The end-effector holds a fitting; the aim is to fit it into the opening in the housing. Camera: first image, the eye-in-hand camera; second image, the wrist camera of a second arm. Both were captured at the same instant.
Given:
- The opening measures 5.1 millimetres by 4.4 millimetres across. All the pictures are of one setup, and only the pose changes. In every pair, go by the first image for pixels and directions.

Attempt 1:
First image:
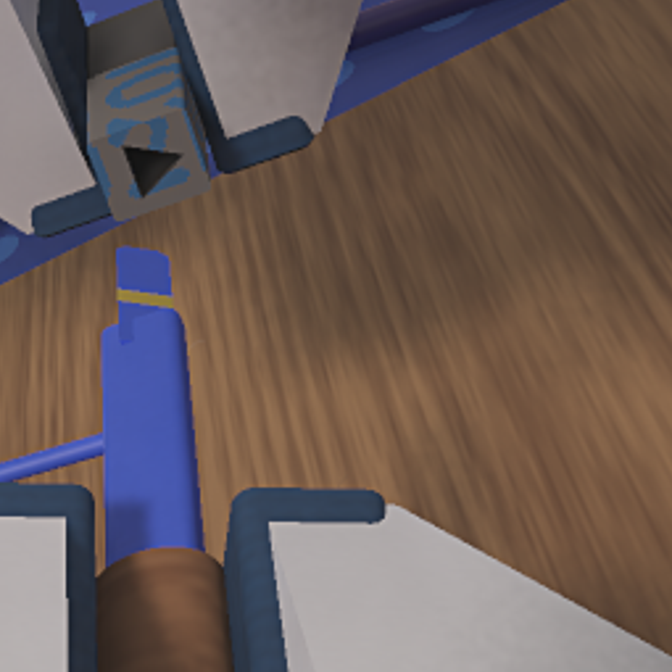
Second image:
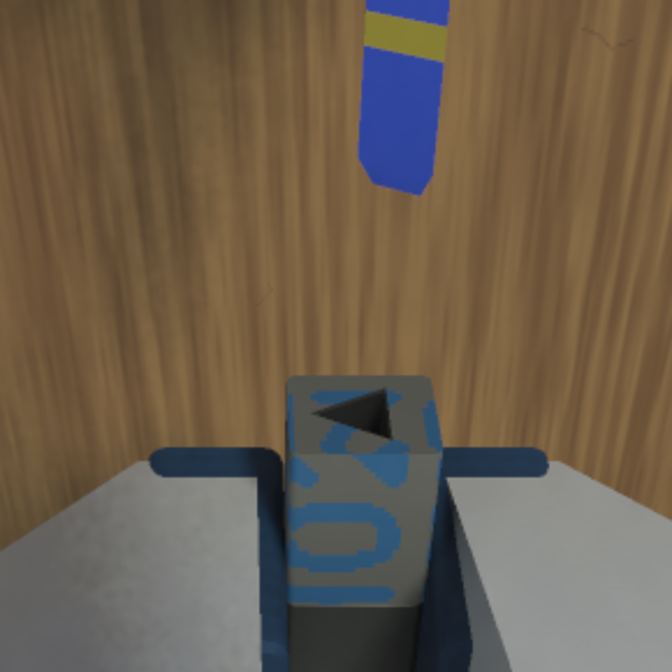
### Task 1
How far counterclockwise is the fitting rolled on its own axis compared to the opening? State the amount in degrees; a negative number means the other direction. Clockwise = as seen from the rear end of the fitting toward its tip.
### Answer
-1

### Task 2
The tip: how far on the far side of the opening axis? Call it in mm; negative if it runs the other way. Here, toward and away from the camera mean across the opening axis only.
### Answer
-0.2

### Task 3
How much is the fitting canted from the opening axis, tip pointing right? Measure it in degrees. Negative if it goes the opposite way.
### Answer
0

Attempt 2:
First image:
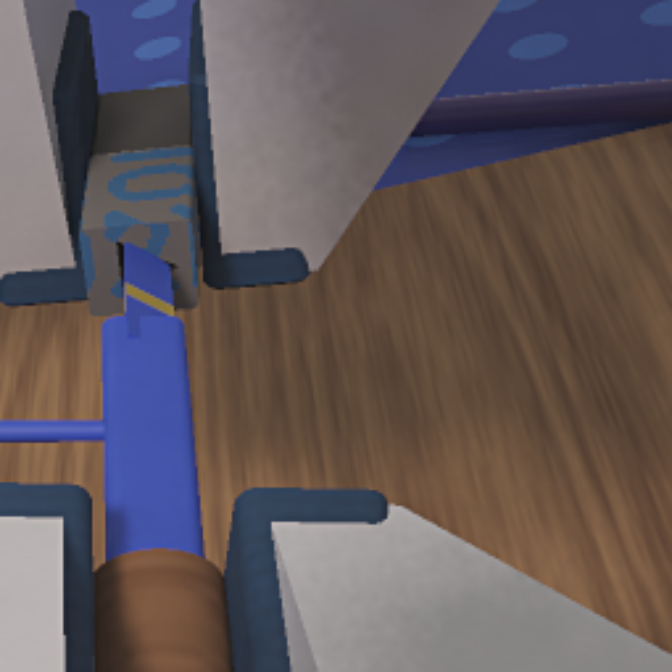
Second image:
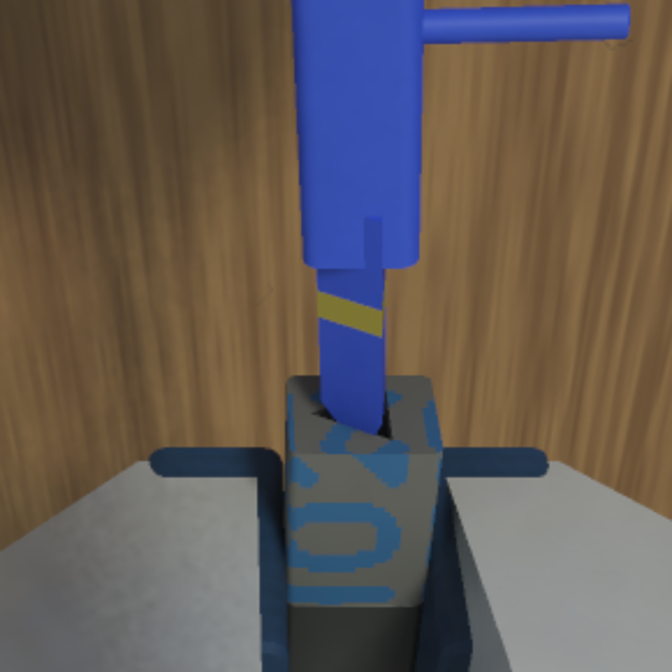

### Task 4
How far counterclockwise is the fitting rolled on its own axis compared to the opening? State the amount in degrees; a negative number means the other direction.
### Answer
-7

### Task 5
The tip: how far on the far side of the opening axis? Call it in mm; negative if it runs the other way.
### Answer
-1.3

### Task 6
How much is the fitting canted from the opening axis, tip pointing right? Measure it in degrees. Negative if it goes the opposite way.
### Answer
-4
